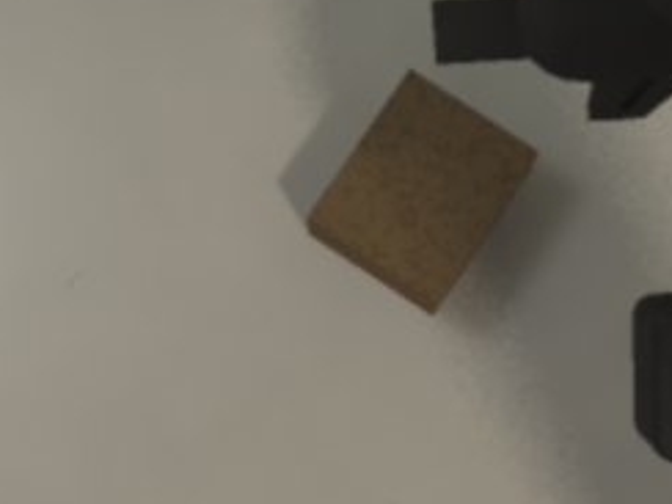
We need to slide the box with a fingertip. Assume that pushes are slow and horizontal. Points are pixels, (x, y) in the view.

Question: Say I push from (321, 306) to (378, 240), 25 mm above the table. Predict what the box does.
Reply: It slides along with almost no turn.
